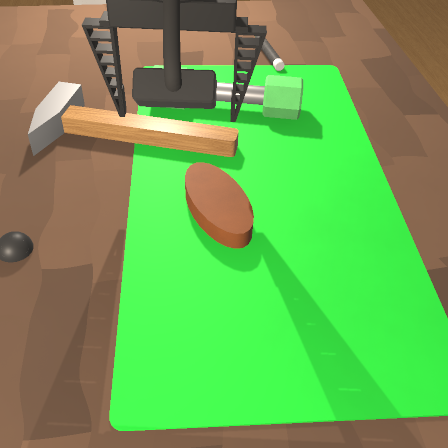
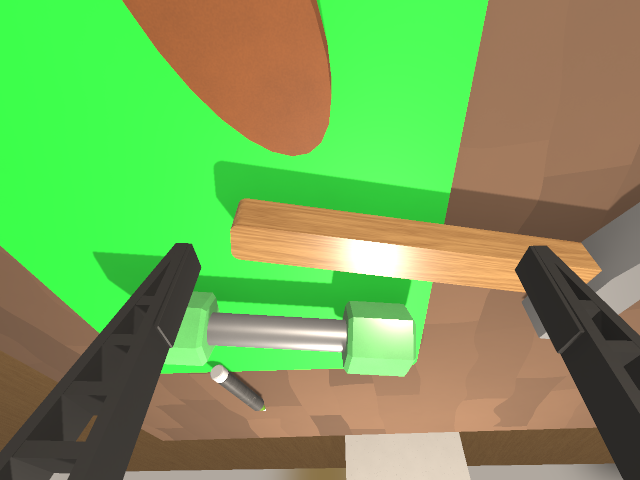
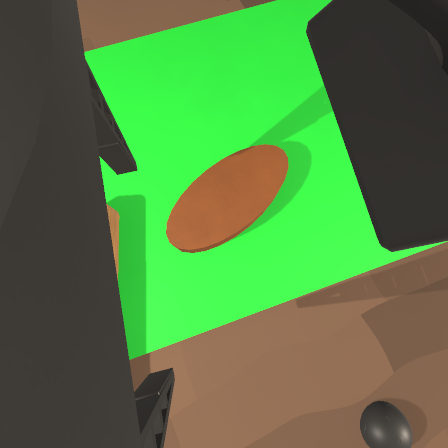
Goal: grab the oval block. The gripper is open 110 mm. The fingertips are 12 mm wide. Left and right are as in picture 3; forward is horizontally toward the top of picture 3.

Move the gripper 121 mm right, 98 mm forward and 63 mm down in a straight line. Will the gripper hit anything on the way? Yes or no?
No
